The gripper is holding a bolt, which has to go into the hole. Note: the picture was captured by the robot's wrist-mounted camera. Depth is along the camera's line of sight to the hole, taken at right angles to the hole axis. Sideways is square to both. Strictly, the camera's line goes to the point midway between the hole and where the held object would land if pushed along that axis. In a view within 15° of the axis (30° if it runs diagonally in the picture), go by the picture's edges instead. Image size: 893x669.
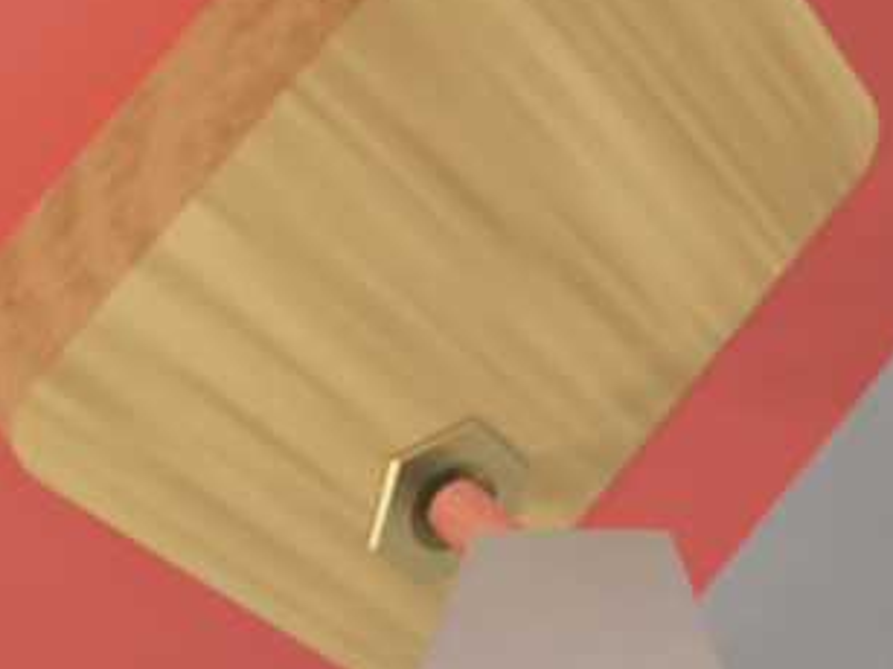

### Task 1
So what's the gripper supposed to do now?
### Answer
It's lined up and straight, so push it straight in.

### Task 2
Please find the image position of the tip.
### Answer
(455, 507)

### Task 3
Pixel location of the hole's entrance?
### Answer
(454, 507)

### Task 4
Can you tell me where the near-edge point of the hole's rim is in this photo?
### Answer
(432, 488)

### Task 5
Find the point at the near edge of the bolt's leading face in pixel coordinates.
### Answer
(438, 492)

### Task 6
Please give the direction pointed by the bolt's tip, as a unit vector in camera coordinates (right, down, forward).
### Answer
[-0.54, -0.38, 0.75]

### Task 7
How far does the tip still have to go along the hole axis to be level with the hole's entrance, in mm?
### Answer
0.2 mm

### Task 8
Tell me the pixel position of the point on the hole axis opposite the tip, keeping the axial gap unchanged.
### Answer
(454, 508)

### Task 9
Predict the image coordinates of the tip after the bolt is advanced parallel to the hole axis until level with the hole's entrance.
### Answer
(454, 507)
